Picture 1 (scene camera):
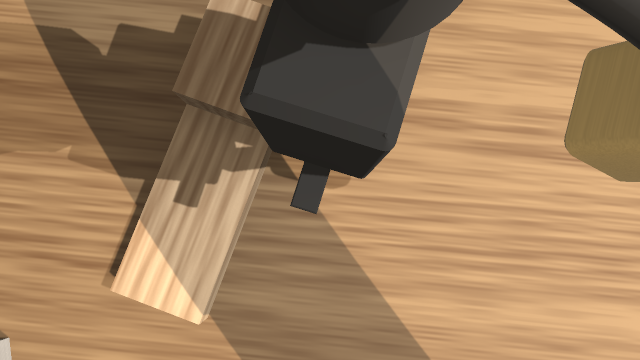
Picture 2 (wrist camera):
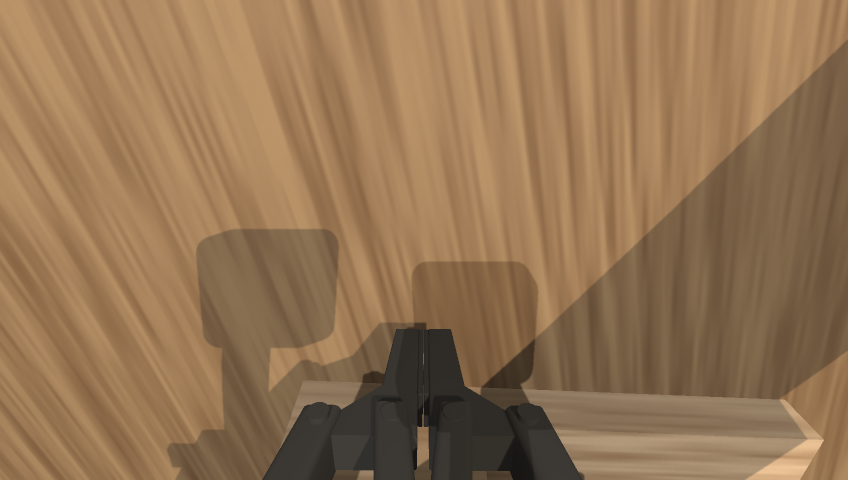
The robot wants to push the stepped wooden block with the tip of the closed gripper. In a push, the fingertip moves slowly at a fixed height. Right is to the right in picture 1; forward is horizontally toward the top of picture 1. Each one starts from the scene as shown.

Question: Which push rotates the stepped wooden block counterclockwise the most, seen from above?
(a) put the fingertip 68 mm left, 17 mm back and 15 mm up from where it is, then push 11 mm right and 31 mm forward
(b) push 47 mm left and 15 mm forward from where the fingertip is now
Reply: (b)

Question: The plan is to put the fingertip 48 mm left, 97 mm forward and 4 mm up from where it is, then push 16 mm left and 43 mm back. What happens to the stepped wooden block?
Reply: It slides along with almost no turn.

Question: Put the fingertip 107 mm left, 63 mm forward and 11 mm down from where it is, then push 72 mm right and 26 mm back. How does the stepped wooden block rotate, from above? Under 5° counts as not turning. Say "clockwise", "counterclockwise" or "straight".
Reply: clockwise

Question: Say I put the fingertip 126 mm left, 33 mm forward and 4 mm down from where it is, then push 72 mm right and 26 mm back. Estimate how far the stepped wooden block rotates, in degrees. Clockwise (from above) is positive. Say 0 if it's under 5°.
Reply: 18

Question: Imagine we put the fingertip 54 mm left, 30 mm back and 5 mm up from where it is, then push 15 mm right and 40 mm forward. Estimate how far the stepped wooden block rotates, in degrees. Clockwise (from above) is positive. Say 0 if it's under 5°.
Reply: -10

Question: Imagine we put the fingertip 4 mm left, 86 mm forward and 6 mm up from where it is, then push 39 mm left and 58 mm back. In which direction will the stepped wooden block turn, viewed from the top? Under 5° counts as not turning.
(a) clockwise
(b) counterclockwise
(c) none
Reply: c

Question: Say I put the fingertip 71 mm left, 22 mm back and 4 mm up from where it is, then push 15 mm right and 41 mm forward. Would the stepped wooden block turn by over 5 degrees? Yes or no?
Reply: No

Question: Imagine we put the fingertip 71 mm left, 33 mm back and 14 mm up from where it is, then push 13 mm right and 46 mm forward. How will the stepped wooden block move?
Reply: It slides along with almost no turn.
